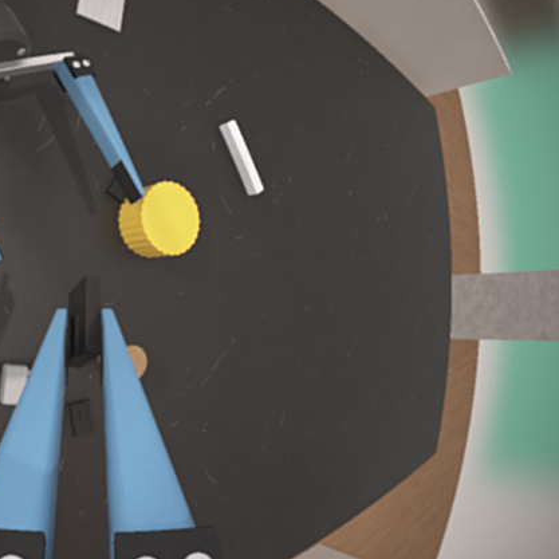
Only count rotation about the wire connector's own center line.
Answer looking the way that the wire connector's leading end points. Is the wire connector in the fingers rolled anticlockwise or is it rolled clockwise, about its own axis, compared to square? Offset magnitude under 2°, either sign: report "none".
clockwise
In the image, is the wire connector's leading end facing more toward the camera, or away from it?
away
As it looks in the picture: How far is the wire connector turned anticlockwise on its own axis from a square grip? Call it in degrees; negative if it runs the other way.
-25
